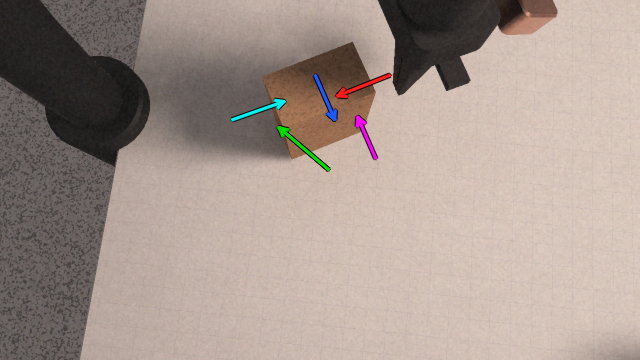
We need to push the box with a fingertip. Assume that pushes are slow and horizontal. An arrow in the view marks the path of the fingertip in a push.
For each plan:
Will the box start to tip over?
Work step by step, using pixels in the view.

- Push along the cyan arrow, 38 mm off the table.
Center of mass: (318, 107)
Path: (232, 119) to (284, 101)
The push is 38 mm up, and the edge of the base is 40 mm past the center of mass.
Tipping takes table friction over about 1.1, and most tables have less.
Answer: No.
